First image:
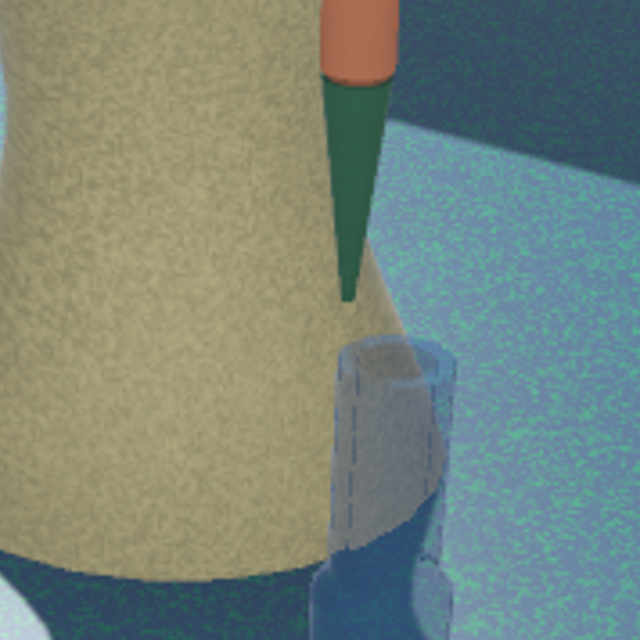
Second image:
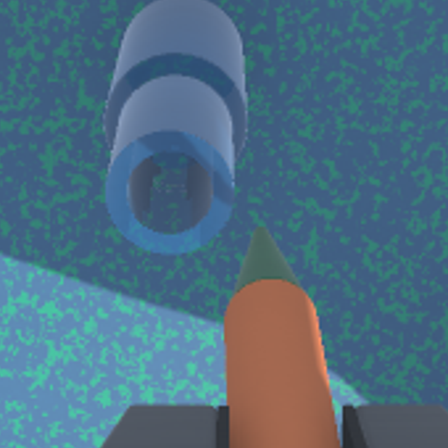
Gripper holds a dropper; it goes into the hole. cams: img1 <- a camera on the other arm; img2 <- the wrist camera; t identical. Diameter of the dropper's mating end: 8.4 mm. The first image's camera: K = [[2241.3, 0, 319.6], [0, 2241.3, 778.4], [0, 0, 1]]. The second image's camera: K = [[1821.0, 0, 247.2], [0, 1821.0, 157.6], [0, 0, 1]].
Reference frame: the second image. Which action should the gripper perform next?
Shift the dropper 10.0 mm left and 3.6 mm to the near side. Then guide it straight in.
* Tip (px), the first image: (347, 299)
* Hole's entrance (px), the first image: (397, 361)
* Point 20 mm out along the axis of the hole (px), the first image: (407, 201)
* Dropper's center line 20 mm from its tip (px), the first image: (354, 140)
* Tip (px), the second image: (261, 233)
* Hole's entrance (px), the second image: (169, 192)
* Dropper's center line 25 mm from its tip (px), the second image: (269, 310)
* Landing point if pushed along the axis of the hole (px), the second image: (260, 224)
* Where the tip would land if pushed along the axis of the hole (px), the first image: (346, 327)
